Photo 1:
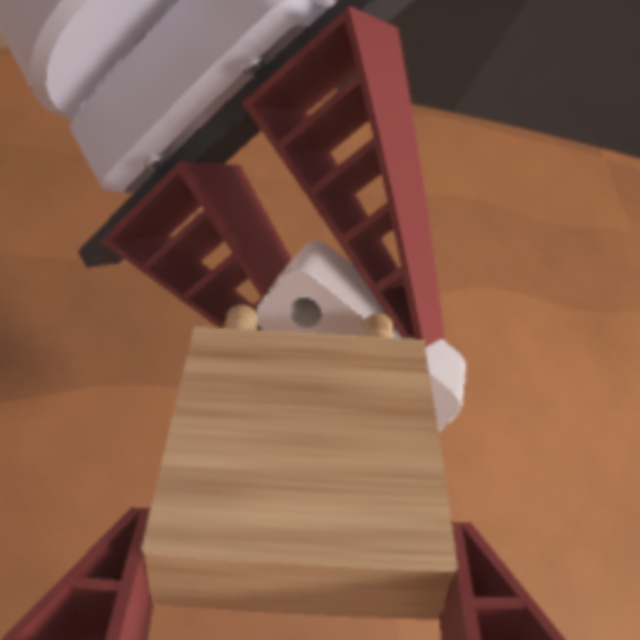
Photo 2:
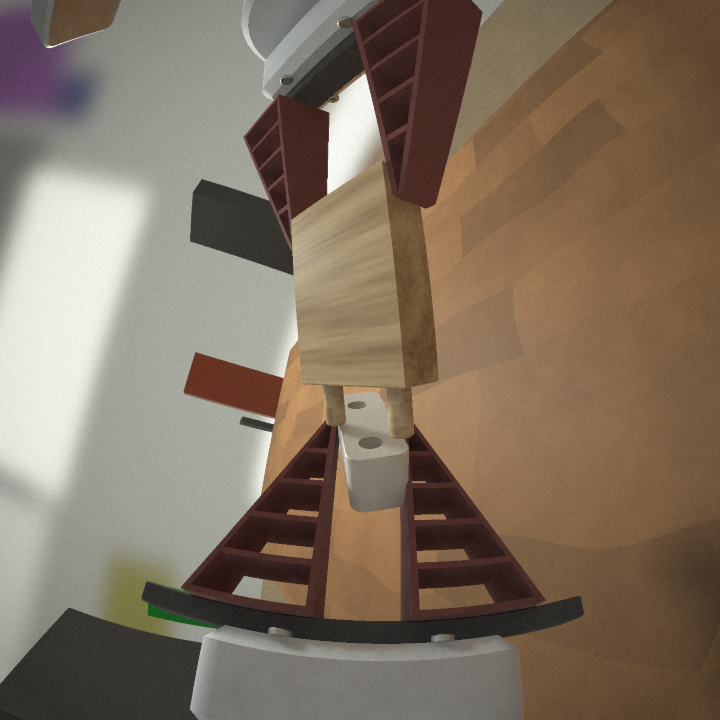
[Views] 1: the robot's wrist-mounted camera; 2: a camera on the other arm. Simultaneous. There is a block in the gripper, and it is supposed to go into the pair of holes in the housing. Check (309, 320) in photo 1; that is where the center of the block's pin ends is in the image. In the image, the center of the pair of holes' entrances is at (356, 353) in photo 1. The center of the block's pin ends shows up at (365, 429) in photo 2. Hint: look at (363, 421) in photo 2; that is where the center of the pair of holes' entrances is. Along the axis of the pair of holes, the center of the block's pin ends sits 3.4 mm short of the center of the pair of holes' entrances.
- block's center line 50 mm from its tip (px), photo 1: (301, 508)
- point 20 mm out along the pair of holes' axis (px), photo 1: (337, 402)
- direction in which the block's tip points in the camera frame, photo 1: [0.06, -0.61, 0.79]
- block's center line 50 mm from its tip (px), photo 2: (350, 246)
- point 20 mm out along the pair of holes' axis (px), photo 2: (359, 359)
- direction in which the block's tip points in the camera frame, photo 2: [0.08, 1.00, 0.03]
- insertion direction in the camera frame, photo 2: [0.06, 0.96, 0.27]
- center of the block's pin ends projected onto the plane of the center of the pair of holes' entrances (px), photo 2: (366, 440)
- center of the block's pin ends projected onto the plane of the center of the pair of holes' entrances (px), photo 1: (313, 313)
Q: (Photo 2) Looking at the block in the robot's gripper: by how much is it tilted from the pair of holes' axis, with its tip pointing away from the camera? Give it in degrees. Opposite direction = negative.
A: -14.3
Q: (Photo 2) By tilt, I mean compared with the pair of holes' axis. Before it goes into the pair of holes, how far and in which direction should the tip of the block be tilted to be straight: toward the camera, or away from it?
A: 14.3° away from the camera
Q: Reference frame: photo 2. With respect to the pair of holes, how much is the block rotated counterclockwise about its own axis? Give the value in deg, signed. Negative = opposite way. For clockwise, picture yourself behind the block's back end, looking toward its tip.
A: 33.2
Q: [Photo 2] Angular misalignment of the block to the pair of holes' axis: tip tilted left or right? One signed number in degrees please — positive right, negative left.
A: 1.3
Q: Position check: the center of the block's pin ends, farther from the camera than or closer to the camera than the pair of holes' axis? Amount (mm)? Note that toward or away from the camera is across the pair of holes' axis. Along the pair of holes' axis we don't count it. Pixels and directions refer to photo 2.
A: closer, 12.0 mm
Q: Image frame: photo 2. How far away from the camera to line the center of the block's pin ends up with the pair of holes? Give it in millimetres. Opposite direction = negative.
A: 12.0
